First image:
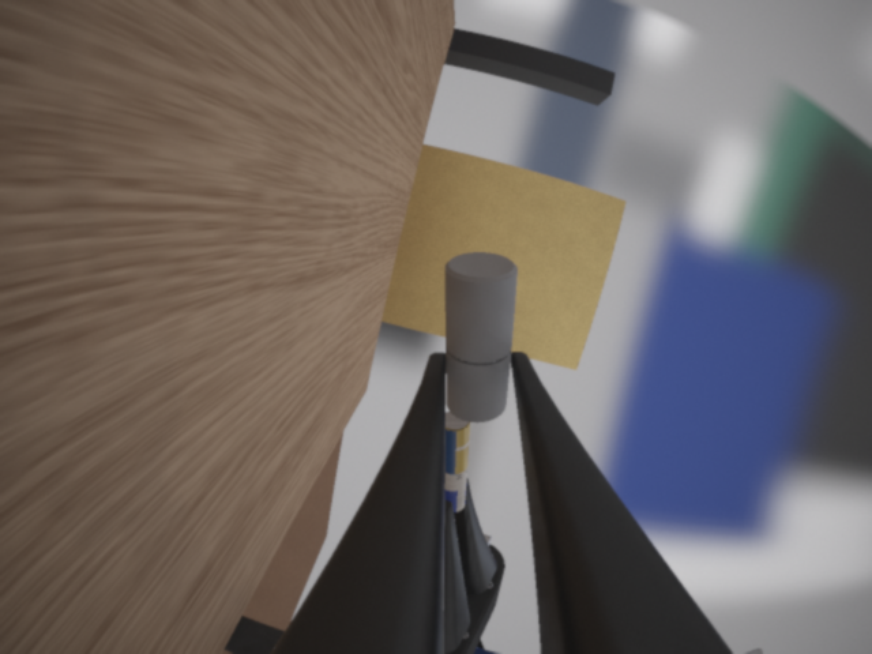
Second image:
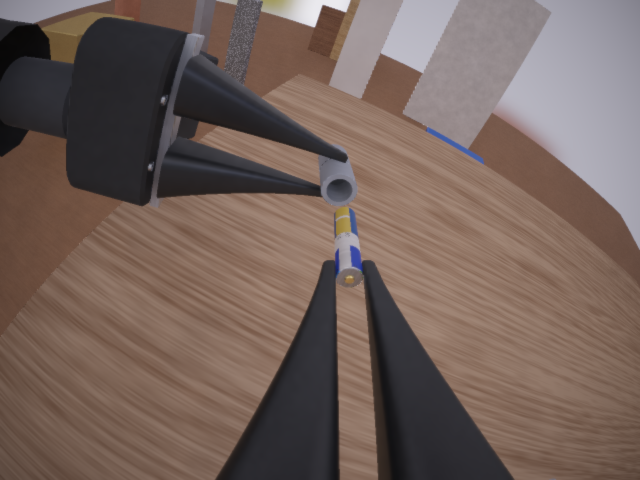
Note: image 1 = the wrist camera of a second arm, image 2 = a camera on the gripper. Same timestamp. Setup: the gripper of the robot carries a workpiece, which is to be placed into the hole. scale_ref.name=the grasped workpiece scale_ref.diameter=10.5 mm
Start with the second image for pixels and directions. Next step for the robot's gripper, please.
Tilt the workpiece's rear end 3° to the right, pivoting on its leading end. Shift the workpiece 8.1 mm toward the viewer. Then slide it straight in.
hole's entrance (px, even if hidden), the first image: [476, 403]
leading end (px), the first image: [454, 419]
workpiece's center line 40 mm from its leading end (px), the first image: [452, 496]
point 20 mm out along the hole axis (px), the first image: [474, 447]
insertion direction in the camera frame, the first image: [-0.02, -0.86, -0.51]
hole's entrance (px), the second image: [339, 190]
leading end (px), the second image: [344, 215]
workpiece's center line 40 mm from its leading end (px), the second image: [348, 271]
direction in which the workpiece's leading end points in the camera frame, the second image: [0.02, -0.59, 0.81]
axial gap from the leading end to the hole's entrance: 11.4 mm
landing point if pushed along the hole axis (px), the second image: [342, 204]
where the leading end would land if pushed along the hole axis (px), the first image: [454, 393]

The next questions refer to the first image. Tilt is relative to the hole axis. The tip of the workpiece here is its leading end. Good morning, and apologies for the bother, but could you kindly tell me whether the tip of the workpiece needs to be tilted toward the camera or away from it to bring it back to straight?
Toward

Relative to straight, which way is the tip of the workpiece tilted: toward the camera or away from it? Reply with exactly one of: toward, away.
away
